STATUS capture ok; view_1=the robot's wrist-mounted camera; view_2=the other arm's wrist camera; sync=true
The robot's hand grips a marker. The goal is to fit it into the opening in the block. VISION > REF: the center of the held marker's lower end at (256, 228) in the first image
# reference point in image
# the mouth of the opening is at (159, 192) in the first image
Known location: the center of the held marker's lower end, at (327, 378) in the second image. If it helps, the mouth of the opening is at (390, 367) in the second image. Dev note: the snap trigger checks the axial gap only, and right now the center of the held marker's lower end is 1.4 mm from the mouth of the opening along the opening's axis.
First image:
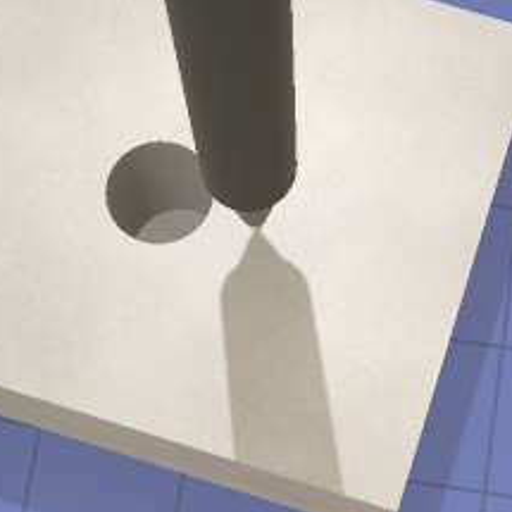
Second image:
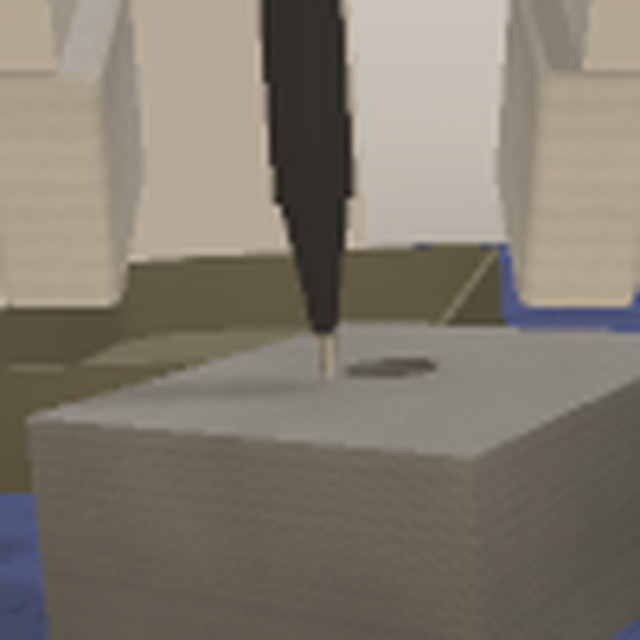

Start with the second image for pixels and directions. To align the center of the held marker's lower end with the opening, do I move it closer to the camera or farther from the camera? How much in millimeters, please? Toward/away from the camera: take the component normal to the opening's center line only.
12.9 mm farther
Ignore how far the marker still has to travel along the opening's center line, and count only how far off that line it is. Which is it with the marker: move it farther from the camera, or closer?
Move it farther from the camera, 12.9 mm.
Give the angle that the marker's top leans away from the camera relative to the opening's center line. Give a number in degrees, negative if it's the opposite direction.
-0.3
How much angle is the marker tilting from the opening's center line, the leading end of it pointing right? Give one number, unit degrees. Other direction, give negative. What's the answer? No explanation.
-0.1
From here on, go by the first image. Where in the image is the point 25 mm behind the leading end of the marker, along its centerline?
(250, 176)
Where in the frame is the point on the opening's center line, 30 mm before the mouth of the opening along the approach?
(138, 124)
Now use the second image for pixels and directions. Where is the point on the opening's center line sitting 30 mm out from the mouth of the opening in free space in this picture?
(378, 194)
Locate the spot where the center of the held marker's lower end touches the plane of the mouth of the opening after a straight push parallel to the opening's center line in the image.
(328, 386)
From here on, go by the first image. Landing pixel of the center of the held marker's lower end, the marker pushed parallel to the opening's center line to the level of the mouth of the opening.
(256, 230)
